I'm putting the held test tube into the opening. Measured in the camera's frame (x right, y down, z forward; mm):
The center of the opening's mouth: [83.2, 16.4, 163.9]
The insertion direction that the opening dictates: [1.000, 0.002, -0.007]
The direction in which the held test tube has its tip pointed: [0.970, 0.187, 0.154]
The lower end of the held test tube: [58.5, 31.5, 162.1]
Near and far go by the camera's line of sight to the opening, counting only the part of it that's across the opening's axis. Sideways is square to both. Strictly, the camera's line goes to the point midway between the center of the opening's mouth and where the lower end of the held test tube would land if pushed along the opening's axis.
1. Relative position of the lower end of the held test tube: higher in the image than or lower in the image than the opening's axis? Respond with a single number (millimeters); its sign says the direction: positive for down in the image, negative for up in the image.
15.3
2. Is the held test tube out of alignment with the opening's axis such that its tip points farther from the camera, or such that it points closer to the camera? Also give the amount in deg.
11° farther
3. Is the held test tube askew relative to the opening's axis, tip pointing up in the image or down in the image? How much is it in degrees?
9° down
